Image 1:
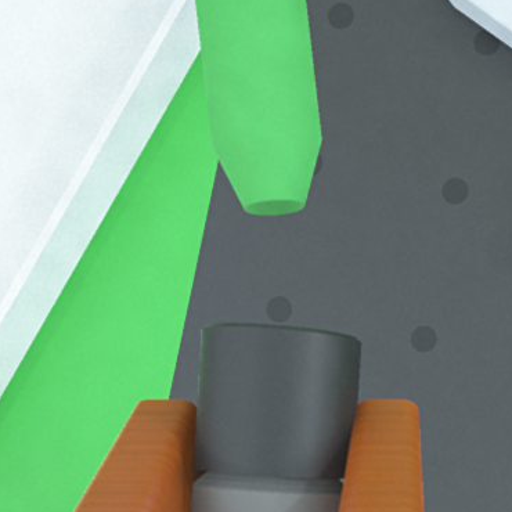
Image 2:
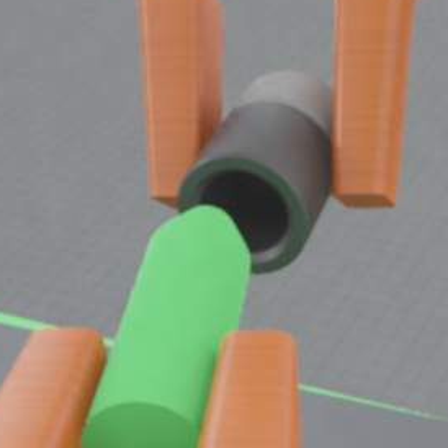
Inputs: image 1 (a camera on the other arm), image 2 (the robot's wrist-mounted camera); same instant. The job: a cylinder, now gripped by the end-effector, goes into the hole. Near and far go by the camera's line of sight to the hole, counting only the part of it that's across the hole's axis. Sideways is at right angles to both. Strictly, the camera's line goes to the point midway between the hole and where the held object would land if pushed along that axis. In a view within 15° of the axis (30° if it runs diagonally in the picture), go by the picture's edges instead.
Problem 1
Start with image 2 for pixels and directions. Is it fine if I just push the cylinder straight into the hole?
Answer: No. Swing the cylinder's tail end 8 degrees left and 6 degrees away from the camera, pivoting on its leading end. Move the cylinder 2 mm right and 4 mm away from the camera. Then slide it straight in.
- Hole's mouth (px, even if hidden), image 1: [283, 333]
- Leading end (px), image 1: [274, 207]
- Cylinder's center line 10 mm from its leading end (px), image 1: [262, 100]
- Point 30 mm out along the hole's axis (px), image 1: [302, 23]
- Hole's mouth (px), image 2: [241, 217]
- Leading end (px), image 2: [207, 230]
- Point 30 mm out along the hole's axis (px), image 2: [146, 374]
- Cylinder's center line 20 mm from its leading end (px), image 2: [176, 341]
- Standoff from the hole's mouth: 11 mm
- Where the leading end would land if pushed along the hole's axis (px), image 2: [240, 179]
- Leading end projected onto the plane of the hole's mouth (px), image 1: [267, 327]
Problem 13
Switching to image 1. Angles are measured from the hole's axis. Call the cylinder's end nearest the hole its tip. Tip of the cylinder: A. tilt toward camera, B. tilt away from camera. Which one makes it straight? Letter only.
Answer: B
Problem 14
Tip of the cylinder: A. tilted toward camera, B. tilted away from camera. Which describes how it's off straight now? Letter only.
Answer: A
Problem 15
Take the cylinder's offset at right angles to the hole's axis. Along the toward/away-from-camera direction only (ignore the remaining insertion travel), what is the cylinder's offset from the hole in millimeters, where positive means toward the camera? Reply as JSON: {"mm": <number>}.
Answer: {"mm": 4}
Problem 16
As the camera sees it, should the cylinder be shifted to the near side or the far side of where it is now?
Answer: the far side
